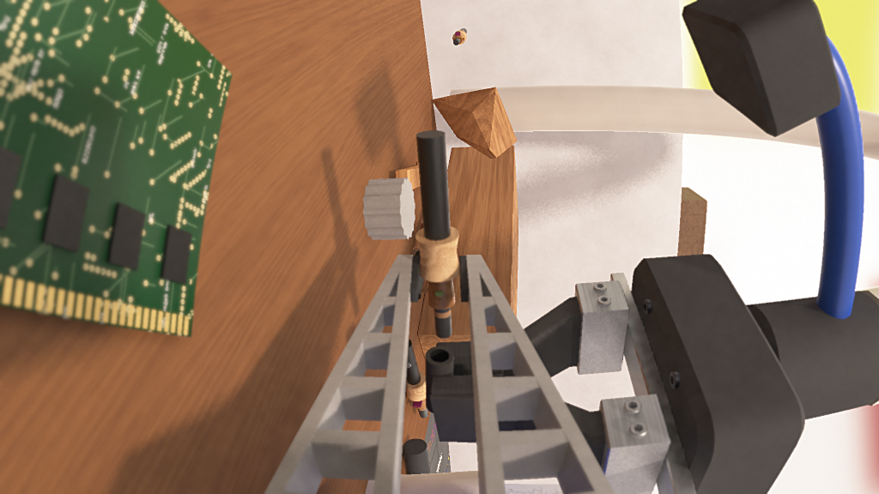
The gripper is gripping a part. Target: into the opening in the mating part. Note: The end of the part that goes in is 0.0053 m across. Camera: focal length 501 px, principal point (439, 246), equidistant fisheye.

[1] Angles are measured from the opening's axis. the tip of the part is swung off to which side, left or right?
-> right

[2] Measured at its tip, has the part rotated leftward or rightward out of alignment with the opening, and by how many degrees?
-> Rightward, 4.2°

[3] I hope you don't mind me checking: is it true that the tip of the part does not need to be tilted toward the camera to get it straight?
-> Yes

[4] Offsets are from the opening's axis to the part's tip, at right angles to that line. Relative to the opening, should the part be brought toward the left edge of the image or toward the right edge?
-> It should be brought toward the left edge.

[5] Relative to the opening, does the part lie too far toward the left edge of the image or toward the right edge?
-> It lies too far toward the right edge.

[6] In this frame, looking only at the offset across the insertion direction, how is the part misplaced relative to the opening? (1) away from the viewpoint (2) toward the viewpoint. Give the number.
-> 1
